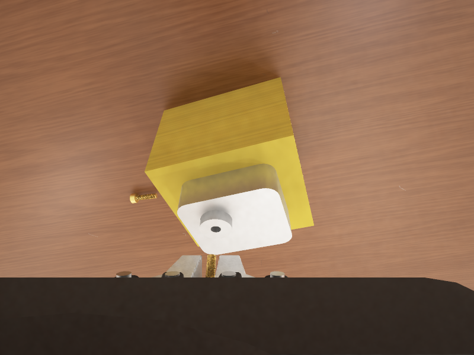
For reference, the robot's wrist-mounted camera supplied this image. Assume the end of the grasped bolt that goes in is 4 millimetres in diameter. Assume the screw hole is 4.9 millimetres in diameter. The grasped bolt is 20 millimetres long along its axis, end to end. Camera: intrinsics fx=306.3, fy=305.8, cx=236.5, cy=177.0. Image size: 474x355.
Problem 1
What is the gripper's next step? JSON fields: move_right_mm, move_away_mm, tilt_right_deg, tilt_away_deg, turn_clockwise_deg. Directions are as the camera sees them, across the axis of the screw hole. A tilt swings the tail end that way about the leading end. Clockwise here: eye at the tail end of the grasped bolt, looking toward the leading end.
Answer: {"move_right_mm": 1.1, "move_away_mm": 0.5, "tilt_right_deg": 0, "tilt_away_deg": 0, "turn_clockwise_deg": 0}
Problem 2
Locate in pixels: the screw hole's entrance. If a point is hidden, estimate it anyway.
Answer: [215, 229]
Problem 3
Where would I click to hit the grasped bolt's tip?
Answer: [211, 256]
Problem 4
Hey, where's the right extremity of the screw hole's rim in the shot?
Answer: [220, 229]
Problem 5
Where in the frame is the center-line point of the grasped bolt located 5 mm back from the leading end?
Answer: [210, 266]
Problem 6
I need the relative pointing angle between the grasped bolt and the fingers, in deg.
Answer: 44°
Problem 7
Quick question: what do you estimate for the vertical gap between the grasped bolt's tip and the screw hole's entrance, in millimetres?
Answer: 15 mm
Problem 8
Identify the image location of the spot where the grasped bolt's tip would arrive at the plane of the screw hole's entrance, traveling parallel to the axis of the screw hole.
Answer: [213, 228]
